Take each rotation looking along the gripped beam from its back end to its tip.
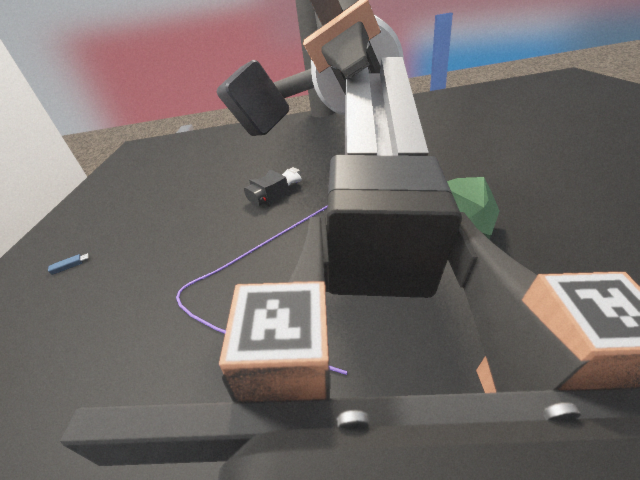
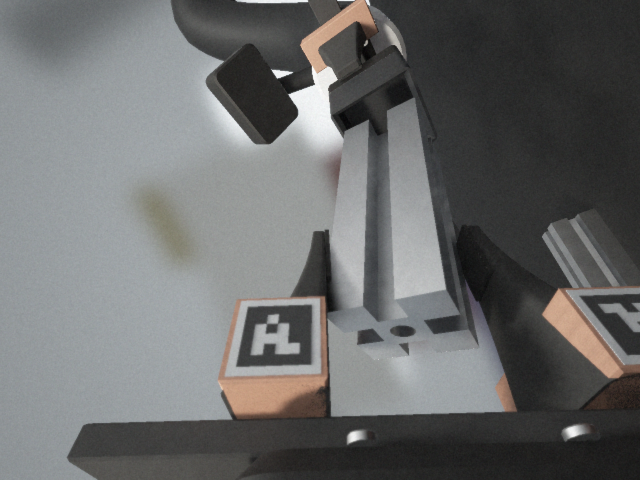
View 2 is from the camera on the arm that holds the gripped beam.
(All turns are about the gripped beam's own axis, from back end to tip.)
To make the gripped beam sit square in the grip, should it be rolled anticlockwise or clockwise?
clockwise
